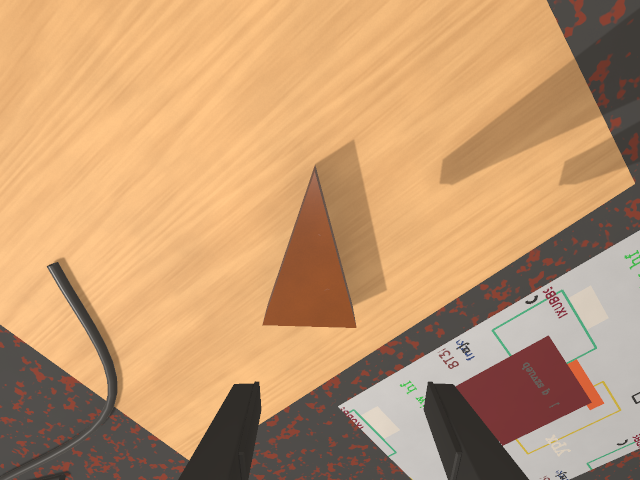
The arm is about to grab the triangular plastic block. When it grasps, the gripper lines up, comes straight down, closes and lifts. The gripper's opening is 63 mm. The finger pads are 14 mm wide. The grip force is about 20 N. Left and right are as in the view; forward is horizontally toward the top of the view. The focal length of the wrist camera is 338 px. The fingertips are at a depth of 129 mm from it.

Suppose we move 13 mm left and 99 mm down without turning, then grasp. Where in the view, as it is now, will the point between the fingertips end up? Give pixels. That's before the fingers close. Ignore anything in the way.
[312, 275]

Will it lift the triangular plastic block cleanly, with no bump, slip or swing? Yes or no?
Yes

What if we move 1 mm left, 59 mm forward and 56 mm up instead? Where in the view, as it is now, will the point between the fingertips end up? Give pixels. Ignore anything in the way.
[368, 390]

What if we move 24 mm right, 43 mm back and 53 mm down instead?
[375, 379]

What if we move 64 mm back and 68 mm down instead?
[333, 388]

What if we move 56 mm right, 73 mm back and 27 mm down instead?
[439, 459]

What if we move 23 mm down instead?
[339, 354]

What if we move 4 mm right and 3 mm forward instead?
[353, 390]

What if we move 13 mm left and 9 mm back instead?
[308, 413]
